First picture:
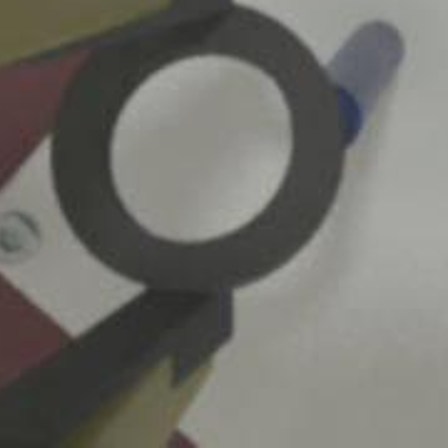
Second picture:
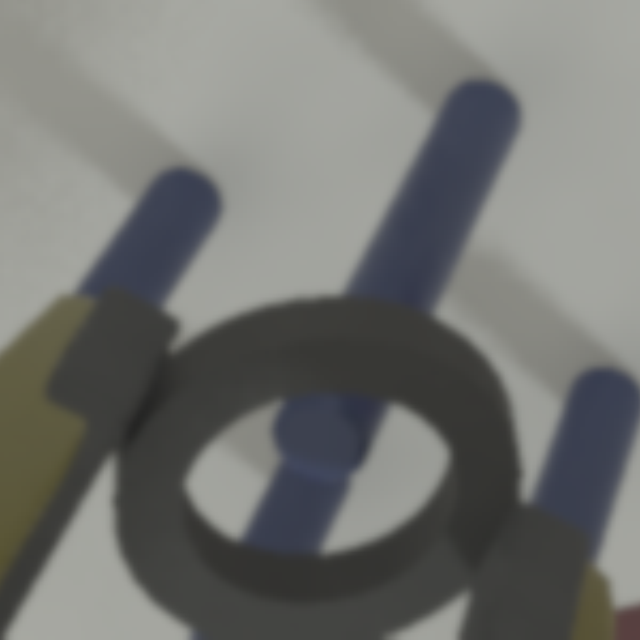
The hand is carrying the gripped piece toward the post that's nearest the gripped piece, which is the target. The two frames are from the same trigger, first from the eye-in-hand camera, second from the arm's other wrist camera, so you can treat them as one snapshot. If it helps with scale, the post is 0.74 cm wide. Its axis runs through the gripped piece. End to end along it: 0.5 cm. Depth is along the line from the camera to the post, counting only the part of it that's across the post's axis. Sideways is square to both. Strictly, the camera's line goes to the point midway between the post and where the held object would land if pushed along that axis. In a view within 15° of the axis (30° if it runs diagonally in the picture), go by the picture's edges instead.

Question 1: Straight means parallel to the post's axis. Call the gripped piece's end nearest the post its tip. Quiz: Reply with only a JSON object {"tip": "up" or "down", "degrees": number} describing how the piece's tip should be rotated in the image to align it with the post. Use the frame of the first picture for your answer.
{"tip": "up", "degrees": 21}
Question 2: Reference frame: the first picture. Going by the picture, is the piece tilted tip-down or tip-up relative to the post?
tip-down
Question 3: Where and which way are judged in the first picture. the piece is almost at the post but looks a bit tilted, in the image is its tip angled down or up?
its tip is angled down.
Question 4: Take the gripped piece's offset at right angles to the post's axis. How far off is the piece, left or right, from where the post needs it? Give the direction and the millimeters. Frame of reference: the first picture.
9.3 mm left
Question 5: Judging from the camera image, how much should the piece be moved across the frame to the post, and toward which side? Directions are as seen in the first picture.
9.3 mm toward the right
